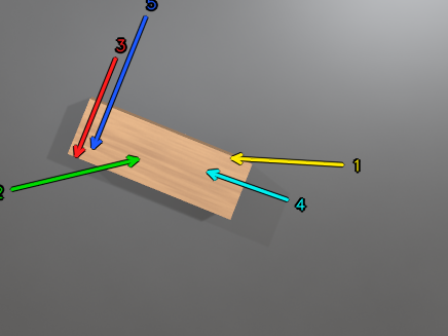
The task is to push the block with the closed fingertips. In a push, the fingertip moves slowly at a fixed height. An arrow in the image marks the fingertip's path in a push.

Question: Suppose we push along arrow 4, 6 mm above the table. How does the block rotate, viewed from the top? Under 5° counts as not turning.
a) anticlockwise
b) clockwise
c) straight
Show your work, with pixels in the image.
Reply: The push goes from (287, 199) to (208, 172).
In the image, it goes mostly left.
The center of mass is at (158, 156).
The push's line passes through the center of mass.
Pushing left, through the center of mass, slides it with almost no turn.
Answer: c
